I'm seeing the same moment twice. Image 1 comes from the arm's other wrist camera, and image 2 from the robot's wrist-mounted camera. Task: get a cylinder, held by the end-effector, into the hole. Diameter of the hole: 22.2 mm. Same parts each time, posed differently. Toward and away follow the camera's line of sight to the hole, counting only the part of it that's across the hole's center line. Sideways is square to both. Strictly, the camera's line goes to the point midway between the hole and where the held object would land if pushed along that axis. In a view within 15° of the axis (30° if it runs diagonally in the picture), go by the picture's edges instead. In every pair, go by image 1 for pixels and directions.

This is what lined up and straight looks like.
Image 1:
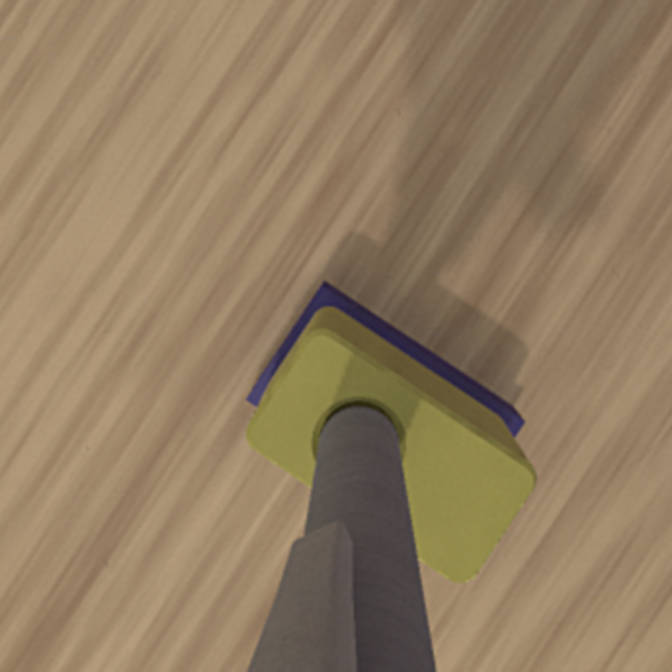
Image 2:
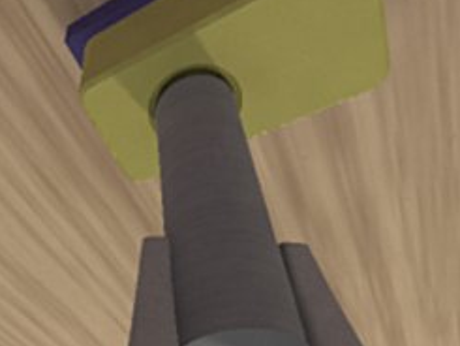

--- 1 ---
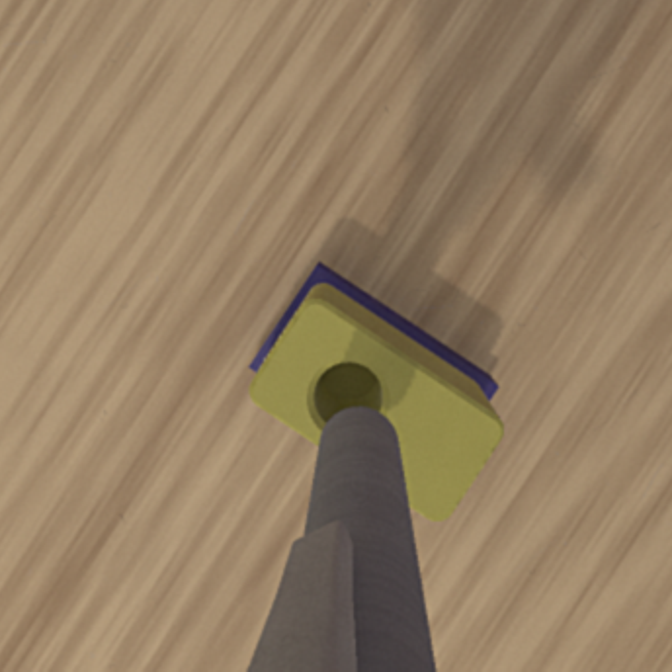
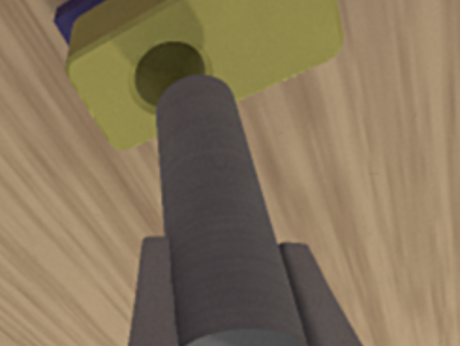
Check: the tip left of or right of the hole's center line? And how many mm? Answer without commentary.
right, 3.6 mm
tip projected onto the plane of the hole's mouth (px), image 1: (359, 413)

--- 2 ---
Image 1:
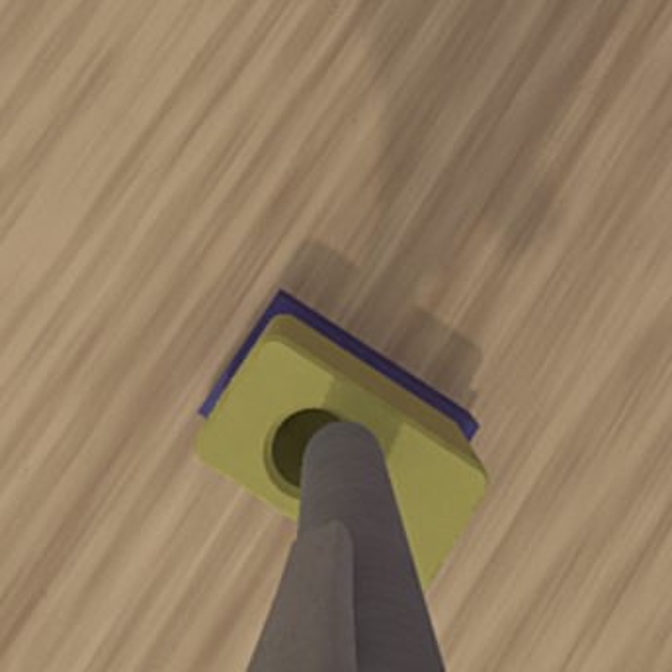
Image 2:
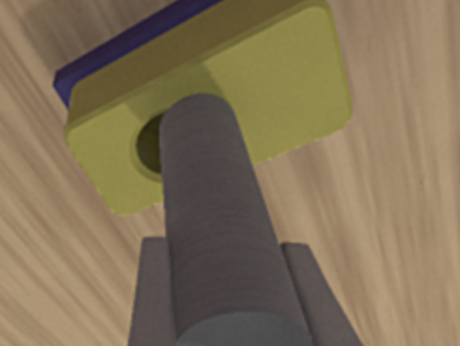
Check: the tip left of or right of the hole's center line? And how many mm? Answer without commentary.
right, 8.6 mm
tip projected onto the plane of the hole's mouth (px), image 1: (343, 461)

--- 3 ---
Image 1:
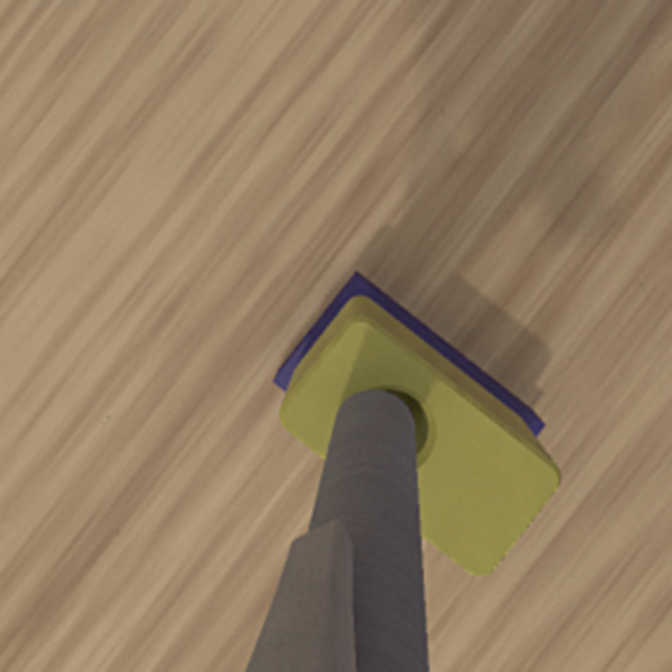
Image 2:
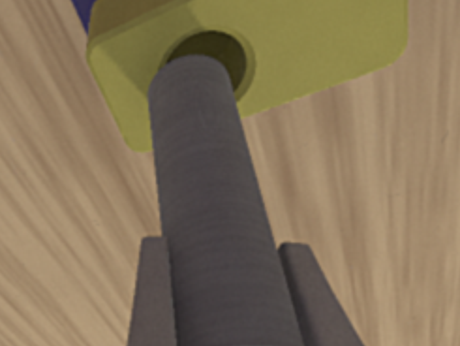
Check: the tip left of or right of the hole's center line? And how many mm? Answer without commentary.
left, 4.3 mm
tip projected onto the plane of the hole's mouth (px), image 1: (373, 421)

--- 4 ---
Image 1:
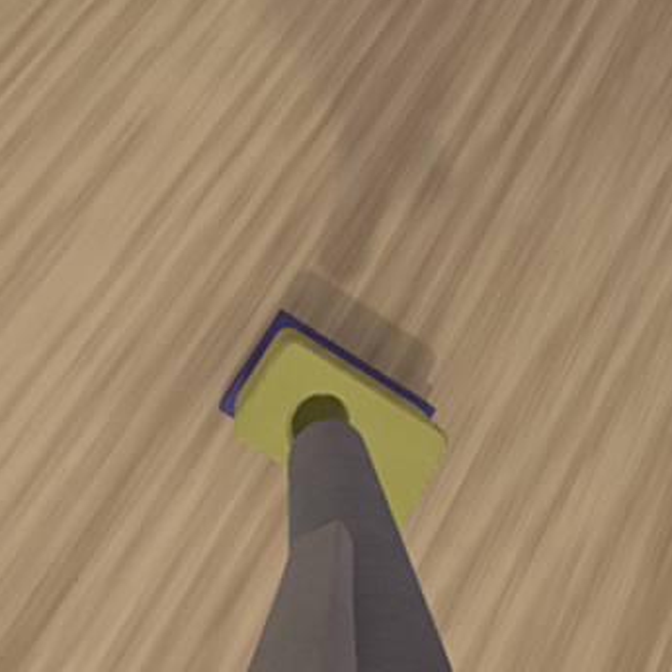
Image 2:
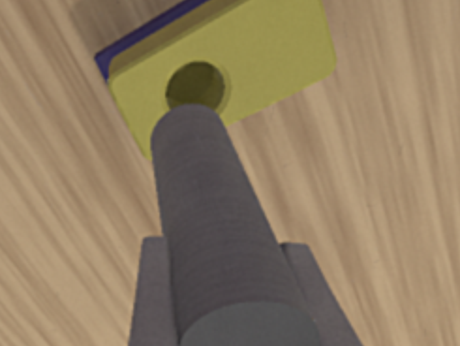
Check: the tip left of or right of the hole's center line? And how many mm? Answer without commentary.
left, 1.8 mm
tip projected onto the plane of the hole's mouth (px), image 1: (308, 406)
